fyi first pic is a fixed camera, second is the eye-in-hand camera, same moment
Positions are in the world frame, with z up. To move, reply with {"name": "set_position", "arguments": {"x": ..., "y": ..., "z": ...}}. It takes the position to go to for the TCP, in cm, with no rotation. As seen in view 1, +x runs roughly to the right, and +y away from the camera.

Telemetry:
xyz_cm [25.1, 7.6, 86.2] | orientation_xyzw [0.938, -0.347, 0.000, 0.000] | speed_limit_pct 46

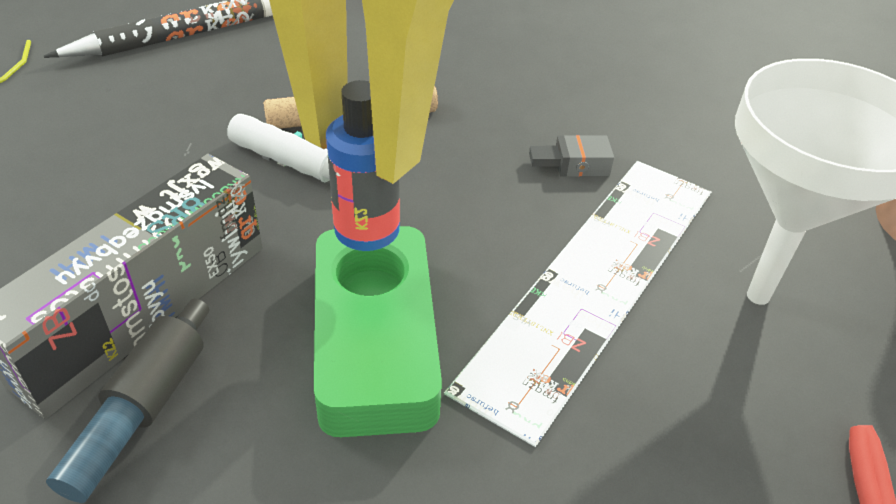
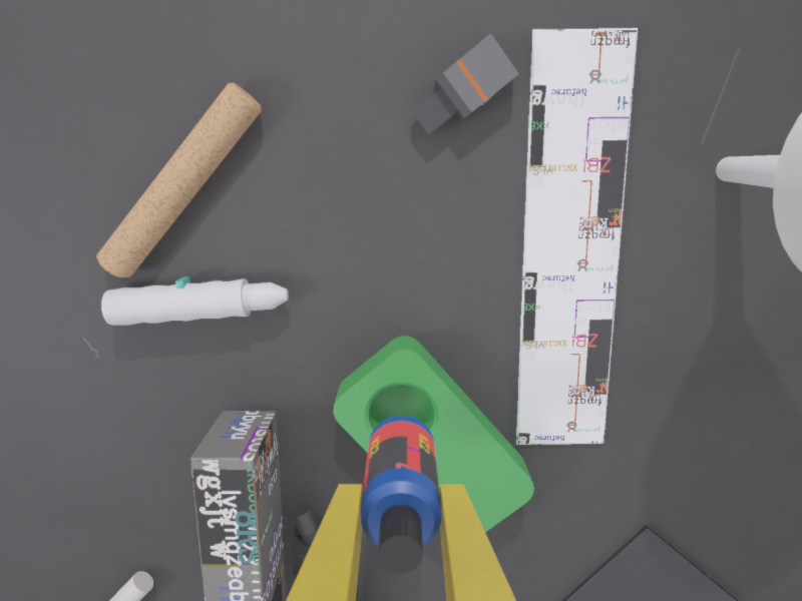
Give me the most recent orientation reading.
[0.938, -0.347, 0.000, 0.000]
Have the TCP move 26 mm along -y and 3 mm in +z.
{"name": "set_position", "arguments": {"x": 25.1, "y": 5.0, "z": 86.5}}
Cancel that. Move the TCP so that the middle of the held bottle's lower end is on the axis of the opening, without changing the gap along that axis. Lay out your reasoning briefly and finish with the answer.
Now at [25.1, 7.6, 86.2]
Move by [0.0, 0.1, 0.0]
x: 25.1 + 0.0 = 25.1
y: 7.6 + 0.1 = 7.7
z: 86.2 + 0.0 = 86.2
So: {"name": "set_position", "arguments": {"x": 25.1, "y": 7.7, "z": 86.2}}
